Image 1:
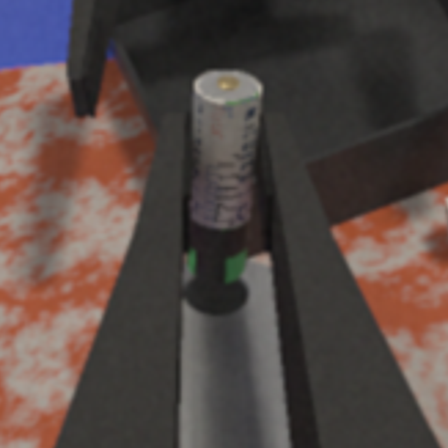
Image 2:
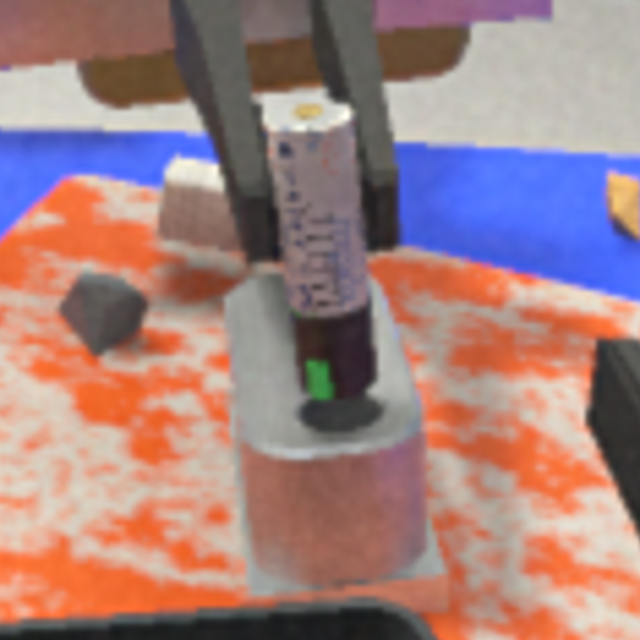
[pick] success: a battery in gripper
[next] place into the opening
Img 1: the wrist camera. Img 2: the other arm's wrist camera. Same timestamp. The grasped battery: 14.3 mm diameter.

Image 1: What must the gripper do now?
Swing the battery's back end 2° to the left, pivoting on its leading end. Shift the battery 2.1 mm toward the viewer. Then push it straight in.
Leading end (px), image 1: [216, 264]
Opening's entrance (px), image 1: [216, 291]
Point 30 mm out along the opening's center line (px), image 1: [217, 192]
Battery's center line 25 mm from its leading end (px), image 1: [221, 180]
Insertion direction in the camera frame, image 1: [0.00, 0.84, 0.53]
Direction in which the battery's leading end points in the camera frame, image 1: [-0.04, 0.84, 0.53]
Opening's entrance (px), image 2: [339, 408]
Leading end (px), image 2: [339, 381]
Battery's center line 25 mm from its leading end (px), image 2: [324, 253]
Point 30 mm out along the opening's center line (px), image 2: [329, 257]
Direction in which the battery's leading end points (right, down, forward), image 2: [0.15, 0.87, 0.48]
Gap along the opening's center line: 6.9 mm
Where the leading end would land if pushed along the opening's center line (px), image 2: [341, 414]
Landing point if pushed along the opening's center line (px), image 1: [215, 286]

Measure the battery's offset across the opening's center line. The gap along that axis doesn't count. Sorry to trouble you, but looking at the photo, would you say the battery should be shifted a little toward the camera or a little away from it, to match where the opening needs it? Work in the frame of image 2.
away
